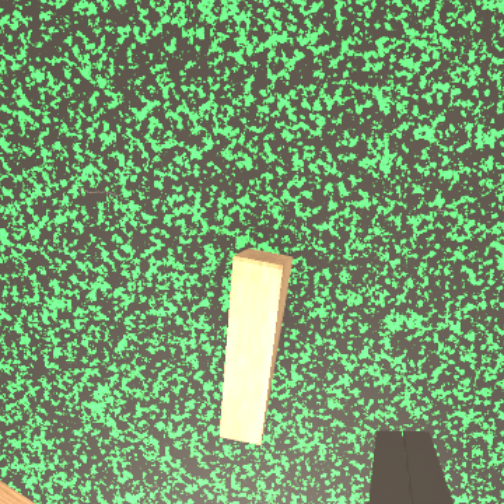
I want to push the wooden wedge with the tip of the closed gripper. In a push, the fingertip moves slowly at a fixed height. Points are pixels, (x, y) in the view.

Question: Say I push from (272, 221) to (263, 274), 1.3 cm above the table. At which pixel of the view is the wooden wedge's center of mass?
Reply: (255, 328)

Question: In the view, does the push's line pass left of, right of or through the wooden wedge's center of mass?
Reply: Through it

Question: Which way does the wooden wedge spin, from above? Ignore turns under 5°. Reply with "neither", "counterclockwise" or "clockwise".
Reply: neither
